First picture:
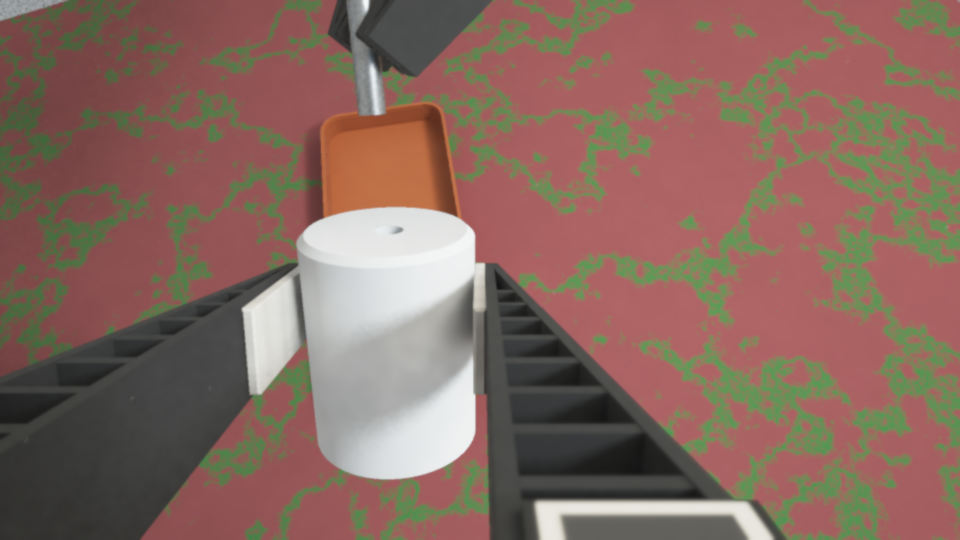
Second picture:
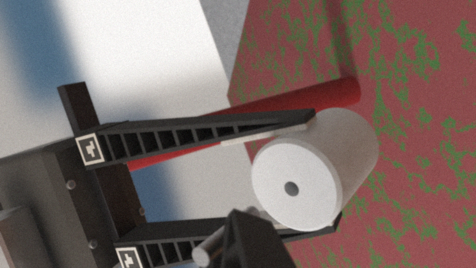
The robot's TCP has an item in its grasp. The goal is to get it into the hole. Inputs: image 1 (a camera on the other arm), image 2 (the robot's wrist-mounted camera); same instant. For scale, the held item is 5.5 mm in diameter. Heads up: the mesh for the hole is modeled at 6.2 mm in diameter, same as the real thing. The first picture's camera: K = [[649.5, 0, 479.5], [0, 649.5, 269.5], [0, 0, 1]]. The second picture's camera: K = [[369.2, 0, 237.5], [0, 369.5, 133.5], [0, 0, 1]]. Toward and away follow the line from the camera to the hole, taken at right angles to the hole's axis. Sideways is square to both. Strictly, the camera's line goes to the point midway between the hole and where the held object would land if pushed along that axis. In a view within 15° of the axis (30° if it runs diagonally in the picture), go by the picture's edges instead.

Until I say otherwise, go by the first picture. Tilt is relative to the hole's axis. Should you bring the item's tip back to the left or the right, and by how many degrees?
The left, 2°
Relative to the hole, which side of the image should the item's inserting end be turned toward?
Left
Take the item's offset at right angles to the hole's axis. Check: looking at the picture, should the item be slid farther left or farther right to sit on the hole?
Farther right
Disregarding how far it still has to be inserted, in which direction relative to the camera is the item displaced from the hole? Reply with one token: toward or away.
toward
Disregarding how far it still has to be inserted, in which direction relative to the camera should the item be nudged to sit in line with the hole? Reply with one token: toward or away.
away
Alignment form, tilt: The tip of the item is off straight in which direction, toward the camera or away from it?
The tip is off straight by 4° toward the camera.
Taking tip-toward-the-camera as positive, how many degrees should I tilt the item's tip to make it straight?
-4 degrees
